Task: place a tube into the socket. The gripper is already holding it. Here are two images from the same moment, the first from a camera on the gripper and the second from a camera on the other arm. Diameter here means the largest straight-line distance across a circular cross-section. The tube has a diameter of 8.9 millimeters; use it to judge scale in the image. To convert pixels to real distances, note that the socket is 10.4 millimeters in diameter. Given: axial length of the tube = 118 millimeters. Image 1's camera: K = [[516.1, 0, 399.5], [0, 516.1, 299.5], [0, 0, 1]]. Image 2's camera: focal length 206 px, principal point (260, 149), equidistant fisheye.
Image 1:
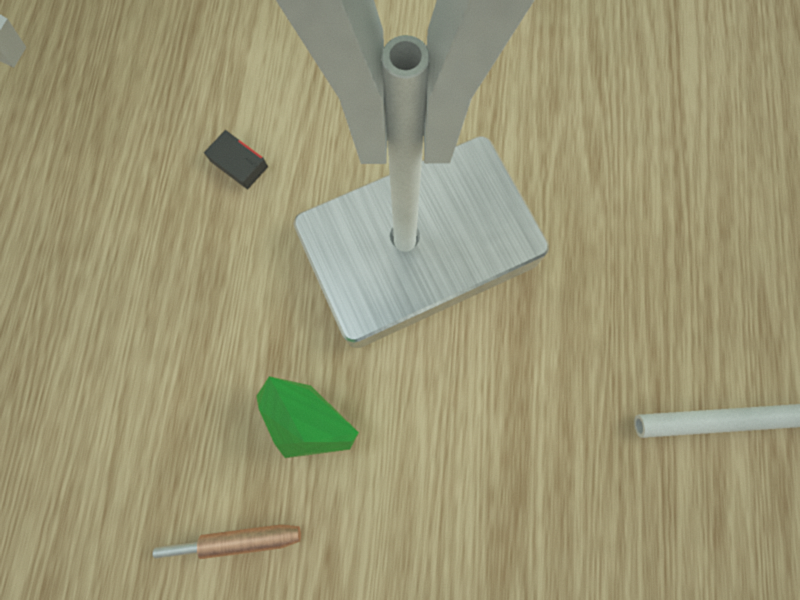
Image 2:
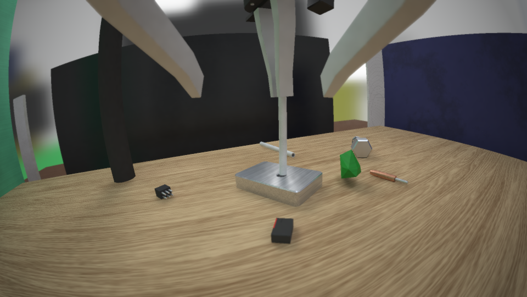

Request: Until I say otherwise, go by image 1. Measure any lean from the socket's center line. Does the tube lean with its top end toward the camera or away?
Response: toward
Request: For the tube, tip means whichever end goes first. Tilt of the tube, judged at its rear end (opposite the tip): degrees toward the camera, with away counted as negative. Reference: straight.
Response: 3°
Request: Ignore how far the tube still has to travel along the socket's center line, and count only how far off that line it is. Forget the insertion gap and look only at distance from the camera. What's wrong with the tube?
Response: Too close to the camera.
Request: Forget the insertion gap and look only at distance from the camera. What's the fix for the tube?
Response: Move it away from the camera.
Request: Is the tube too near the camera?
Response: Yes
